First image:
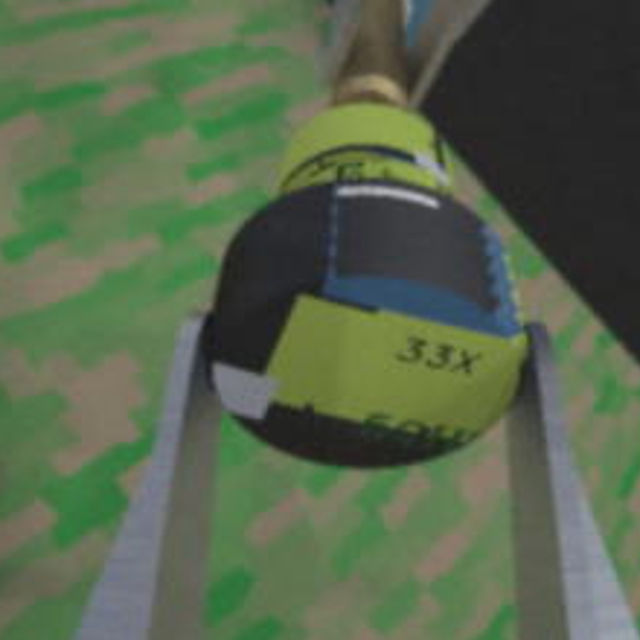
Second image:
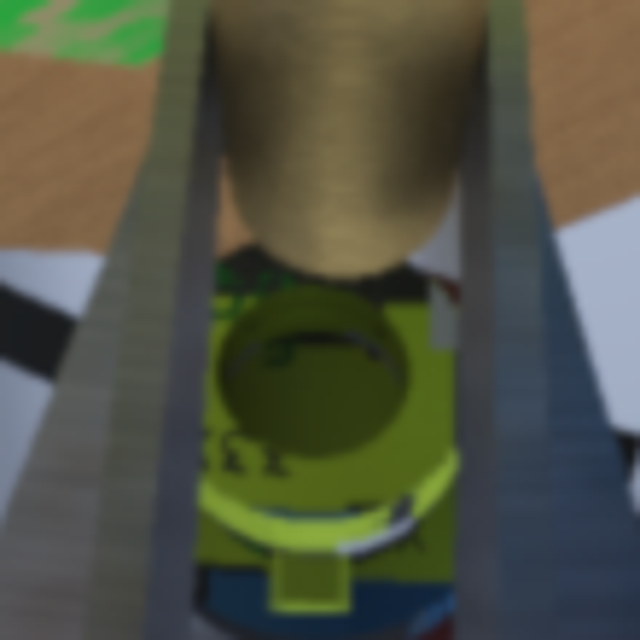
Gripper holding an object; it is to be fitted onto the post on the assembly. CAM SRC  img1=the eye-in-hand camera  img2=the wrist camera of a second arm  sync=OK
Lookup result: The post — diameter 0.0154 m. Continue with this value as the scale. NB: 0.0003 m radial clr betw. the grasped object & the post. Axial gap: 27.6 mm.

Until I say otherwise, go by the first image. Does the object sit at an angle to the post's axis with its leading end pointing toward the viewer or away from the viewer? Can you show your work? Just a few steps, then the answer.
If it were straight, the object would be seen about 36° from end-on
It's seen about 35° from end-on
Its rear end leans 36 - 35 = 1° toward the viewer, so its leading end points away from the viewer
Answer: Away
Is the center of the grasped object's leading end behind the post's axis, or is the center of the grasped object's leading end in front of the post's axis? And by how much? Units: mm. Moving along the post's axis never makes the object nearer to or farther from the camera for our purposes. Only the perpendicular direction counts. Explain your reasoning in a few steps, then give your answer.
The first image: leading end at [365, 176], post at [368, 115]
The second image: leading end at [312, 371], post at [341, 185]
Let g be the gap along the axis, d the offset away from the first image's camera, and s the offset to the right in the first image
s ≈ 0.0 mm
In the first image it looks 9.8 mm out along the axis: 0.53 g + 0.85 d = 9.8
In the second image it looks 16.2 mm out along the axis: 0.41 g - 0.87 d + 0.28 s = 16.2
Solving: g = 27.5 mm, d = -5.6 mm
Answer: In front, 5.6 mm
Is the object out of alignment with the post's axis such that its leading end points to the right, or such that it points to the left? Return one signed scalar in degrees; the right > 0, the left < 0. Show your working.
Leading end at [365, 176]
30 mm back along its center line: [365, 309]
If it were straight, that would be at [359, 313]
The difference has a component of 6.0 px to the right
At about 7.88 px/mm, that's 6.0 / 7.88 = 0.8 mm
Its rear end leans asin(0.8 / 30) = 2° that way, so its leading end points to the left
Answer: -2
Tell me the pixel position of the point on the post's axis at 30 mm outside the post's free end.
[363, 213]
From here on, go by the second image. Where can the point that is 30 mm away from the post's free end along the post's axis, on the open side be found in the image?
[335, 321]
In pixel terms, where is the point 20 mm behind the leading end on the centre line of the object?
[316, 437]
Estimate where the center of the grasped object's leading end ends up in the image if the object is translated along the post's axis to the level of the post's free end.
[312, 254]
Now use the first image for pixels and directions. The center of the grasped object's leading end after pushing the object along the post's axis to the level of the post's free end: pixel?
[370, 89]
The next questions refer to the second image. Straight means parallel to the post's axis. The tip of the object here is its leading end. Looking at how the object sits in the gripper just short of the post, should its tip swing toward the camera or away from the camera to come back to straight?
Its tip should swing 2° toward the camera.
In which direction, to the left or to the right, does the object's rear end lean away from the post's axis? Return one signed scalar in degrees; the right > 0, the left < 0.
1
